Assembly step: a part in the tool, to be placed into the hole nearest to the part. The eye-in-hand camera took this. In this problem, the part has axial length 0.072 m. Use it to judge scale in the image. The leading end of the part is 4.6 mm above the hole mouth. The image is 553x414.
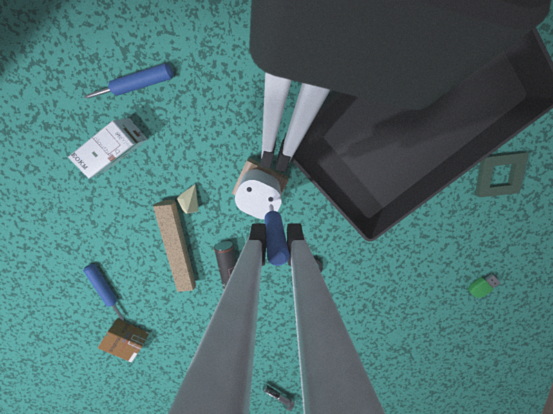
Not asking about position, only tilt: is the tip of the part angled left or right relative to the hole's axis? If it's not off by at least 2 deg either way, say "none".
left
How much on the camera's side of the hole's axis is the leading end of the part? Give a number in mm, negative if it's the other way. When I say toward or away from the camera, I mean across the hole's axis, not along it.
-1.9
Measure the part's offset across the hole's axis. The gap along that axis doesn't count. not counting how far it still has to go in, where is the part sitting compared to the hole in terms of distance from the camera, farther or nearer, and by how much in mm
farther, 1.9 mm
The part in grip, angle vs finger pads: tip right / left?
left
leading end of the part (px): (270, 204)
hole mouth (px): (270, 199)
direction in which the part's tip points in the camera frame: [-0.07, -0.37, 0.93]
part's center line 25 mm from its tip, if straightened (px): (270, 218)
